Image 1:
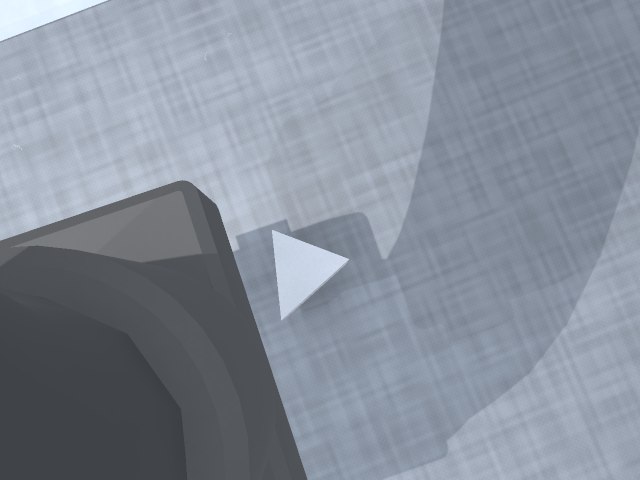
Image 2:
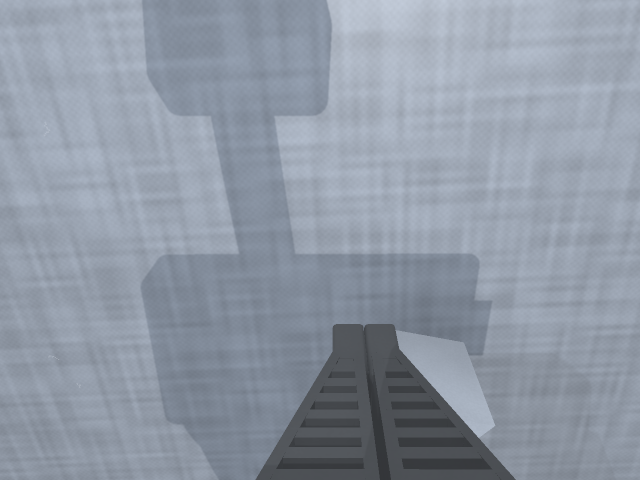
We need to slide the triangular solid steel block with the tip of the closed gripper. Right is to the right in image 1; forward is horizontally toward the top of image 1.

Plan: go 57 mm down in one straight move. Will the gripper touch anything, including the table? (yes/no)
yes
